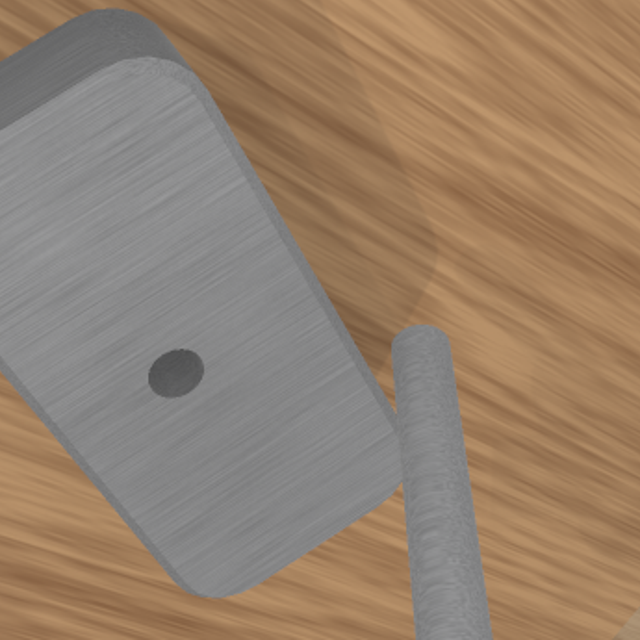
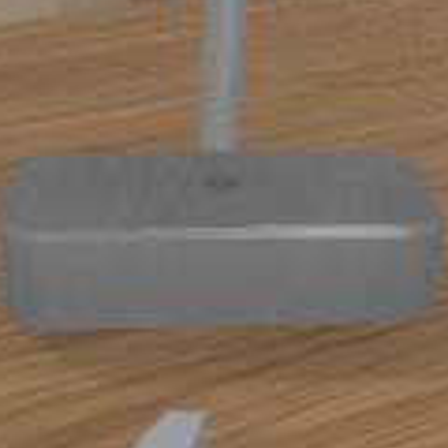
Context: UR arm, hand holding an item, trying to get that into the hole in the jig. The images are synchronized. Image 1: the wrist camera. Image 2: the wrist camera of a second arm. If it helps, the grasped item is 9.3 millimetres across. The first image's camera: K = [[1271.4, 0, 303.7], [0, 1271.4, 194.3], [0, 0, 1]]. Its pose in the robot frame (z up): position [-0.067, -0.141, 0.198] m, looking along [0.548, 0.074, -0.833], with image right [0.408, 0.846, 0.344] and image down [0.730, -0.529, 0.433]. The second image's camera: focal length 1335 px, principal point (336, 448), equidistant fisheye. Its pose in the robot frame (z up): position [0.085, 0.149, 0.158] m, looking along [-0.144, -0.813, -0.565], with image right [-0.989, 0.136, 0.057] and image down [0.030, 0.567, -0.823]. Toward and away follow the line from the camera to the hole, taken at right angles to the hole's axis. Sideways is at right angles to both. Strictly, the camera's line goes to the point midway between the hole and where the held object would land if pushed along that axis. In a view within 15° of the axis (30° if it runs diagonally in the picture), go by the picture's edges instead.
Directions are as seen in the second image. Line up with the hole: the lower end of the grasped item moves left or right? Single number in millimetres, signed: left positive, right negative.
-1.4
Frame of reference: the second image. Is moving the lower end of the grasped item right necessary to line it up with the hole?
yes
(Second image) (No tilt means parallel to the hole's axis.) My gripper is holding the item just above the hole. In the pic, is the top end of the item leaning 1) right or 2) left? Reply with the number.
1
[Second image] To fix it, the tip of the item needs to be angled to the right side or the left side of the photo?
It needs to be angled to the right side.
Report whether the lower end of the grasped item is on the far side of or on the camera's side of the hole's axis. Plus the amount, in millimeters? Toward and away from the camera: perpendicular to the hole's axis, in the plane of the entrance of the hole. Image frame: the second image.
camera's side, 36.0 mm
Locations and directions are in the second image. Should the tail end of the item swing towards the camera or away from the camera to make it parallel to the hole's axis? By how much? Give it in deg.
towards, 21°
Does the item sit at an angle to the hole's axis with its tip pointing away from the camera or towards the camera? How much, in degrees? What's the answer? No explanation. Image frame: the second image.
towards, 21°
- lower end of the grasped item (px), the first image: (420, 347)
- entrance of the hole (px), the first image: (176, 373)
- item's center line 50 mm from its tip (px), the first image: (450, 607)
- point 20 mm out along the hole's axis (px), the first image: (209, 444)
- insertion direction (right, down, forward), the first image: [-0.34, -0.43, 0.83]
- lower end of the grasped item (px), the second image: (216, 149)
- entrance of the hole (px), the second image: (222, 181)
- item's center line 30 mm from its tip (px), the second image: (225, 13)
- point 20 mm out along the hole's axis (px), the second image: (223, 107)
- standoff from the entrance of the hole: 23.1 mm
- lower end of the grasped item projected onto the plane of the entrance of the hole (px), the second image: (214, 244)
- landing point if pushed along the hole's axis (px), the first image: (364, 275)
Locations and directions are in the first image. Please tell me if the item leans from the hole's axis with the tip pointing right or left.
right
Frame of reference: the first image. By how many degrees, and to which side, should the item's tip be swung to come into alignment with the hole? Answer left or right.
21 degrees, left
